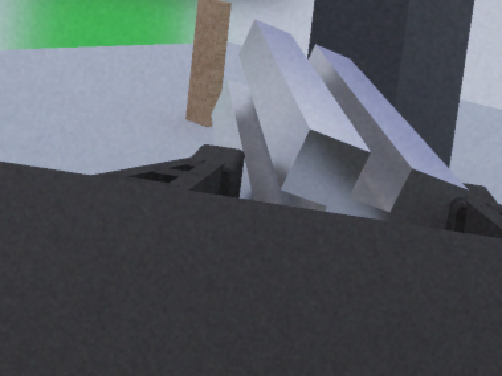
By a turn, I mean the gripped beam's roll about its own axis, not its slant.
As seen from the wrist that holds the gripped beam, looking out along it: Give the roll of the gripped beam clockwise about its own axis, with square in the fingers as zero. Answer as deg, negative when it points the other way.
+18
